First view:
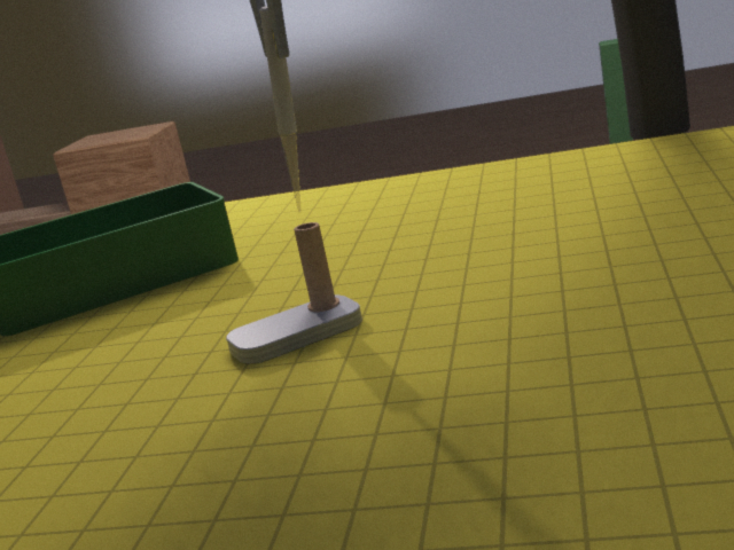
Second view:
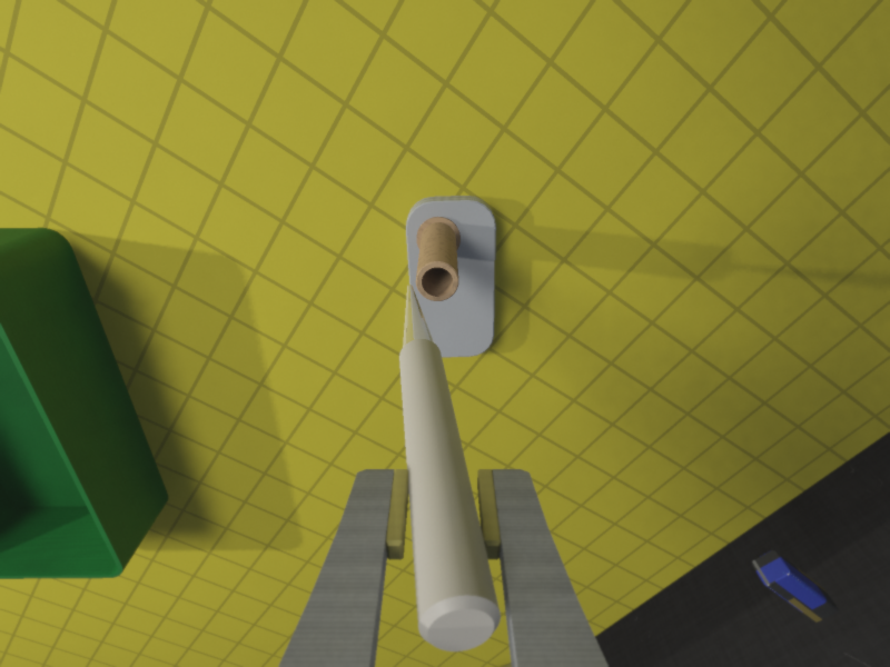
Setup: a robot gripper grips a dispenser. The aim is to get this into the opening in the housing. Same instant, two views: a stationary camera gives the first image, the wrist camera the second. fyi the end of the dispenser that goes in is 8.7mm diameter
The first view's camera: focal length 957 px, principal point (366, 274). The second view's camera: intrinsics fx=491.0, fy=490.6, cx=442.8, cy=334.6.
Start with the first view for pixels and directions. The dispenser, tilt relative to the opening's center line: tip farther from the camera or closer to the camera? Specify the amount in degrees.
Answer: farther, 6 deg
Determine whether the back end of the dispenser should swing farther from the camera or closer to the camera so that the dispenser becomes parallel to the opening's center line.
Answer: farther
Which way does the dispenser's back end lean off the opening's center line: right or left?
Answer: right
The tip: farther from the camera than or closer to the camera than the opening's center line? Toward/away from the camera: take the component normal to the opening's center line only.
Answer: farther
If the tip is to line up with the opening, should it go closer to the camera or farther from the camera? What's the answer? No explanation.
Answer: closer
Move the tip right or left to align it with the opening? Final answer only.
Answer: right
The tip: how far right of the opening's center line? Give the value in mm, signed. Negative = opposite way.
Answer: -1.9
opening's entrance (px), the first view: (306, 226)
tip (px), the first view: (299, 212)
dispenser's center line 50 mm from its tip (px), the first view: (287, 126)
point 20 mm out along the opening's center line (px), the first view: (298, 192)
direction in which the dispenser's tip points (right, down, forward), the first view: [0.11, 0.91, 0.41]
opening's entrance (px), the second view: (437, 282)
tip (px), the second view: (410, 287)
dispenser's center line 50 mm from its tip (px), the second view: (421, 363)
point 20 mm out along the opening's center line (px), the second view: (436, 307)
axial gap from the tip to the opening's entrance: 6.6 mm
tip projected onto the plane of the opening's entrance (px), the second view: (411, 279)
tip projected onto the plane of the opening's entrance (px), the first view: (302, 223)
